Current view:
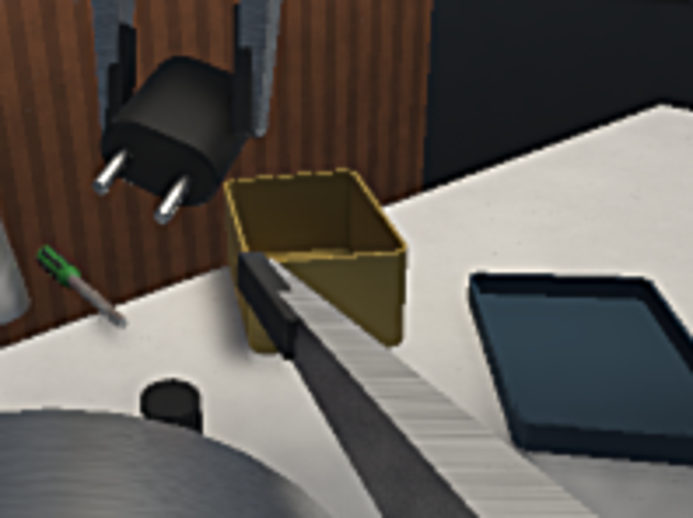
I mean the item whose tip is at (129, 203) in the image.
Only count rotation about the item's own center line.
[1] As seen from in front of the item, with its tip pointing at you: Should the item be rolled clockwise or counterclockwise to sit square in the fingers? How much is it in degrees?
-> 30° counterclockwise
